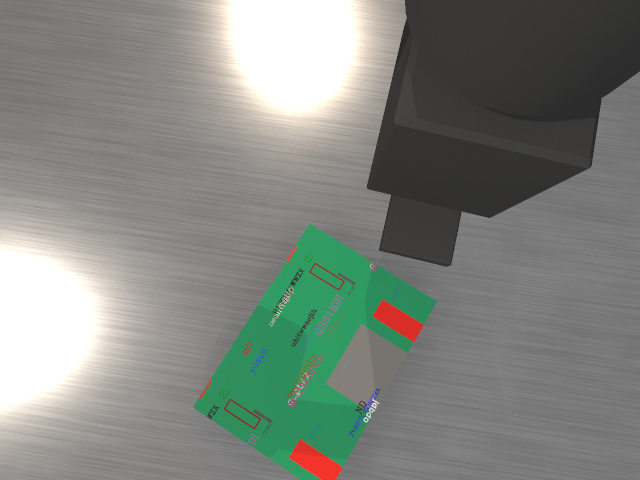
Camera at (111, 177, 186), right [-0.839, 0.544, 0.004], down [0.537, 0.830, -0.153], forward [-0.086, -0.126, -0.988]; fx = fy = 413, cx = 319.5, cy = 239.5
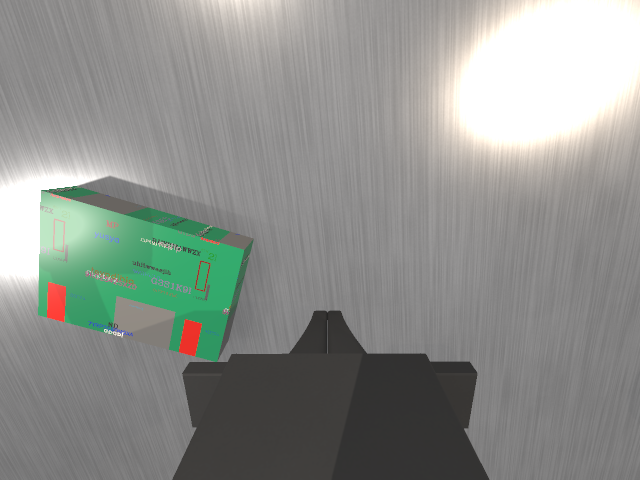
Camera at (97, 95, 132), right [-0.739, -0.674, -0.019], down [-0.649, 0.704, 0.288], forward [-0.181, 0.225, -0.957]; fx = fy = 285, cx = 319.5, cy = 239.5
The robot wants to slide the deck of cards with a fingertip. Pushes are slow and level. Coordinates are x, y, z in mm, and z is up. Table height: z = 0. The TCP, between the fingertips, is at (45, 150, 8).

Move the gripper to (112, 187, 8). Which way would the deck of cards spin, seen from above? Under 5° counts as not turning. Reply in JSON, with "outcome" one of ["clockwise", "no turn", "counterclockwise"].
{"outcome": "no turn"}
